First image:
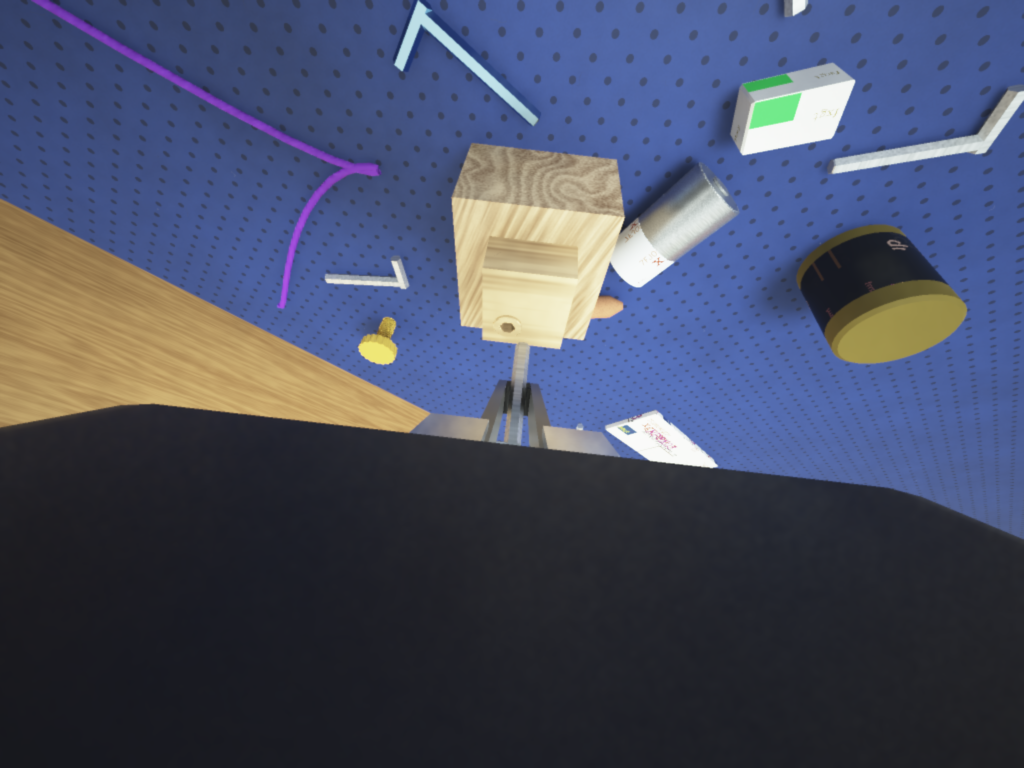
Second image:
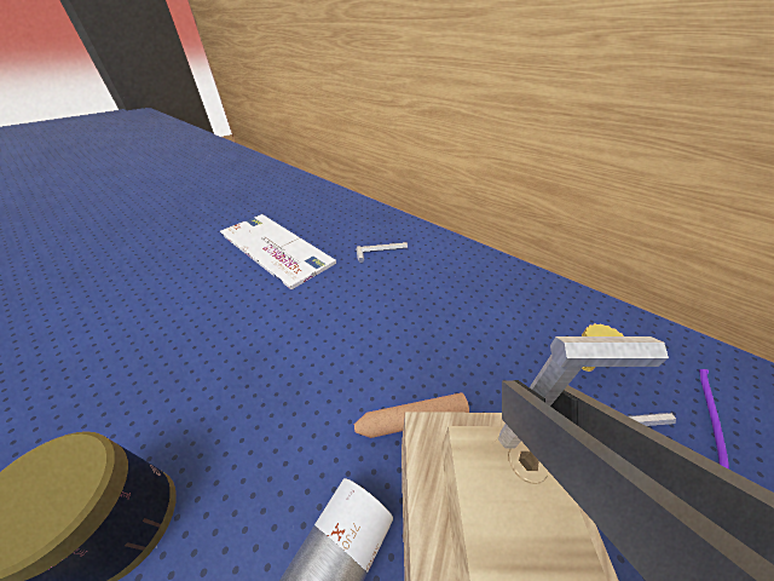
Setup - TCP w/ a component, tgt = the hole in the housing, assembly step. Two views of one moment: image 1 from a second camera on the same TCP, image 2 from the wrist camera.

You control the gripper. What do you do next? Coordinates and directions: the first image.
Shift the component 9.1 mm left and 5.0 mm towards the camera. Then guide it straight in.
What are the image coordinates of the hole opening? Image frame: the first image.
(507, 327)
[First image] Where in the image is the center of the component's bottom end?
(522, 345)
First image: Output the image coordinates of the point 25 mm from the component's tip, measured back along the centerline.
(518, 384)
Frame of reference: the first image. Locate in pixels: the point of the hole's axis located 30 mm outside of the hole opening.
(500, 374)
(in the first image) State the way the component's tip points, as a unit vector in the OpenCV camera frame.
[0.10, -0.81, 0.58]
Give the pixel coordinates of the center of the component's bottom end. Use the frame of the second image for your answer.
(507, 440)
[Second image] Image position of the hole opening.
(529, 460)
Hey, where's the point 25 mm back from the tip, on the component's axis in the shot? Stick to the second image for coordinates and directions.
(528, 411)
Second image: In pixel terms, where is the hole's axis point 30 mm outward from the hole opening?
(560, 428)
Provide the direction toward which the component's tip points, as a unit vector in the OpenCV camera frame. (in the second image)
[0.00, 0.73, 0.68]
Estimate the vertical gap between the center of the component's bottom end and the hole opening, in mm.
6.4
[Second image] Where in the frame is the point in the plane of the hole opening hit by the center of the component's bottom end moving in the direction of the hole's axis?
(502, 446)
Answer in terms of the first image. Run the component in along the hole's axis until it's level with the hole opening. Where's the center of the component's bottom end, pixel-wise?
(523, 336)
